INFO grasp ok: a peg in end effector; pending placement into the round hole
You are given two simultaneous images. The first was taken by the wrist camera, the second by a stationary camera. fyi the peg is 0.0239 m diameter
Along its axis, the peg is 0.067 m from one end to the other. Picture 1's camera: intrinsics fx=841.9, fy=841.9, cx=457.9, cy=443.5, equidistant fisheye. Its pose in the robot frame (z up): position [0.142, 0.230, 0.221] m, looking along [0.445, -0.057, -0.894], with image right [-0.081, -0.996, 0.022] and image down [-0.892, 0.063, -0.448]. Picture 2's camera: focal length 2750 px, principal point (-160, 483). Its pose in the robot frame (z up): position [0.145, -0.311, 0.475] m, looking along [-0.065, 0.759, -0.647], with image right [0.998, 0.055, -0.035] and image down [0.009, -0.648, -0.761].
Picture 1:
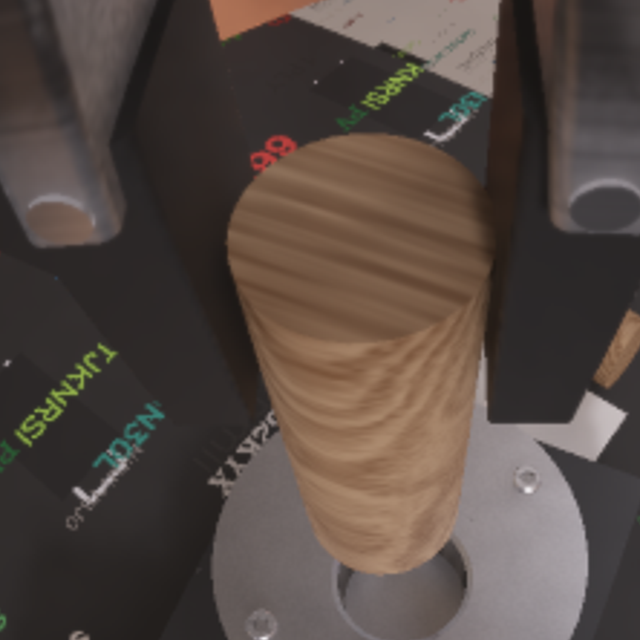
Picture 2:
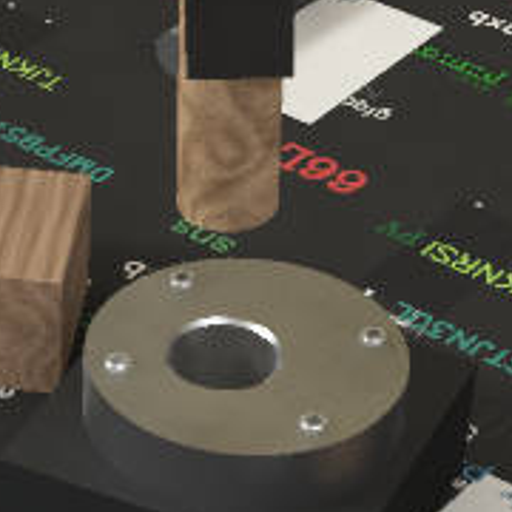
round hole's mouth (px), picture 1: (401, 577)
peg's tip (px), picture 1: (383, 501)
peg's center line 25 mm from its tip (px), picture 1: (377, 433)
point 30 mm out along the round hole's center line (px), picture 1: (394, 525)
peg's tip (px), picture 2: (227, 201)
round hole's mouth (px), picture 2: (223, 353)
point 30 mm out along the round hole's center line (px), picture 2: (230, 254)
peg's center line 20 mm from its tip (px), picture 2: (229, 132)
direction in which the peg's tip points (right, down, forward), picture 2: [0.07, 0.74, 0.66]
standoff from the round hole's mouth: 44.6 mm
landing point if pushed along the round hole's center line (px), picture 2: (217, 350)
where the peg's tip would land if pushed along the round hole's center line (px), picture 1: (396, 584)
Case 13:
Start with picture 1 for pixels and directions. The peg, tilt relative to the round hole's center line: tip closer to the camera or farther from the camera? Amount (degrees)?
2 degrees farther
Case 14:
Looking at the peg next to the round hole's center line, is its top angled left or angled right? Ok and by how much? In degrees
1 degree right
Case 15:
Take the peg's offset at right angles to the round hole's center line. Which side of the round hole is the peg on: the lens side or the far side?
the lens side
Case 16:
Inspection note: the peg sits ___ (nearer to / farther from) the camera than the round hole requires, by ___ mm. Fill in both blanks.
Nearer to, 1.3 mm
